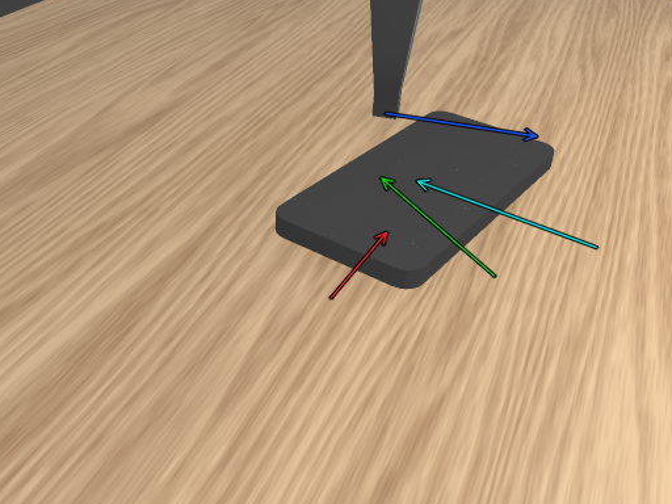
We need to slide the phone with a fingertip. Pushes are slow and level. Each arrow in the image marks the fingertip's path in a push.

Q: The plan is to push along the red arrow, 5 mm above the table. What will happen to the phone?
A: It slides along with almost no turn.
